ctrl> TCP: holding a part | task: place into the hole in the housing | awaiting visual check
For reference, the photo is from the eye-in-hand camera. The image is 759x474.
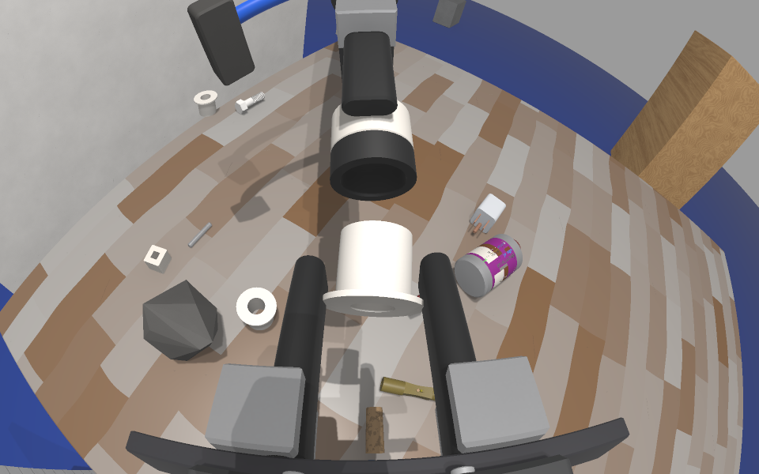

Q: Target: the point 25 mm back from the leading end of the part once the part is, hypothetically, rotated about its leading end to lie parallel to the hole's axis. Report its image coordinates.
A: (379, 303)
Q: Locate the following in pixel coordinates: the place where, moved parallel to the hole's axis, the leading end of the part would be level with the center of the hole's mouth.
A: (374, 180)
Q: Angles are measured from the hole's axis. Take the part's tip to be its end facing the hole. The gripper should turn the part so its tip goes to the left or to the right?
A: So the tip goes to the left.
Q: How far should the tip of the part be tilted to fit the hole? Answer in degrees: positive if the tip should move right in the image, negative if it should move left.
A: -5.2°
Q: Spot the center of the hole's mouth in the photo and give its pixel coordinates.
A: (373, 181)
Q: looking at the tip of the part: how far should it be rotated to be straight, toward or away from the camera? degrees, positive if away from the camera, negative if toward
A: -2.7°
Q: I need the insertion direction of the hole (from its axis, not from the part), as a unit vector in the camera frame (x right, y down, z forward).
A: [-0.05, -0.93, 0.35]
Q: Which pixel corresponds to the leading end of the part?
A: (376, 236)
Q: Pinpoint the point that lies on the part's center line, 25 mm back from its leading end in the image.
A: (372, 303)
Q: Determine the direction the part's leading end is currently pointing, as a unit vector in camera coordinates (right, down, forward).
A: [0.05, -0.92, 0.39]
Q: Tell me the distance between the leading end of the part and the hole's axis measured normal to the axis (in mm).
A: 1 mm
